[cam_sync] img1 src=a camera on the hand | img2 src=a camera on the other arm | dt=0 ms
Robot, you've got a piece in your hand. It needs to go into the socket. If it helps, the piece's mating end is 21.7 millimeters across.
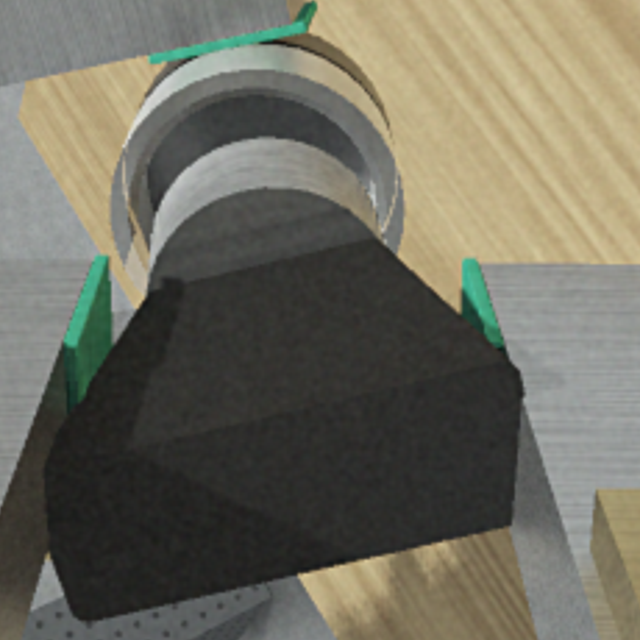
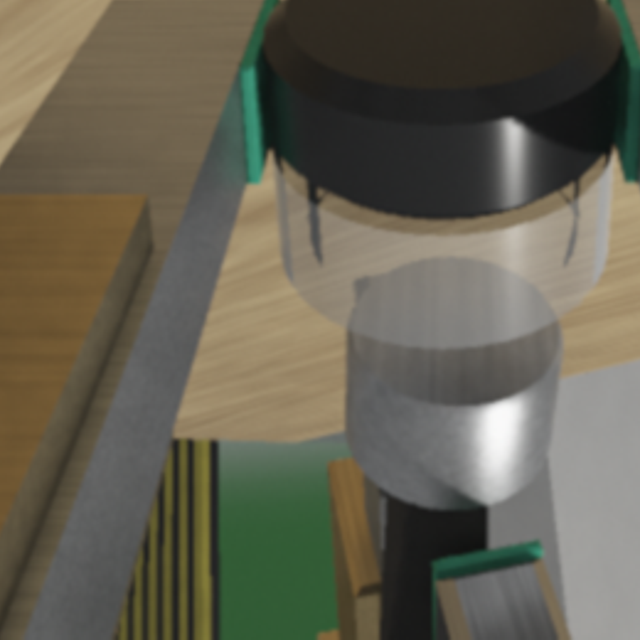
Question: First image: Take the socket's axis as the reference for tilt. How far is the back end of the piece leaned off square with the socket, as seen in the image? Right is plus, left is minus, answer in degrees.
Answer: 3°
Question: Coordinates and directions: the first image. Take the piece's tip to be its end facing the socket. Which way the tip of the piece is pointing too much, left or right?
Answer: It points too much to the left.
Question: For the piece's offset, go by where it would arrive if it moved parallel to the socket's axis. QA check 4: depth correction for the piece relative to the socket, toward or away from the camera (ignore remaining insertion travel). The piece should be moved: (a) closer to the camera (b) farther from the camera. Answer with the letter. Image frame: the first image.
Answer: b
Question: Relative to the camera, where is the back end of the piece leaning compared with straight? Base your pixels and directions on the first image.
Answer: Away from the camera
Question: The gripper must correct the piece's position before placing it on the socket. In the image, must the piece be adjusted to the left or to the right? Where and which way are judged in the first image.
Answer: To the left
